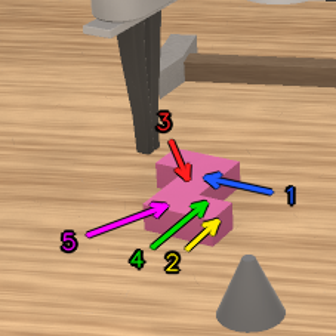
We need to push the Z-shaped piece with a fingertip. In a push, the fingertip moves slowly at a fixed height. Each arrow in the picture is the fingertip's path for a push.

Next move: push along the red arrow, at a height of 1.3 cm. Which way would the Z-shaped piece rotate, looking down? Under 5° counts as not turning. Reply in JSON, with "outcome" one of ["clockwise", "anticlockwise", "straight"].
{"outcome": "straight"}
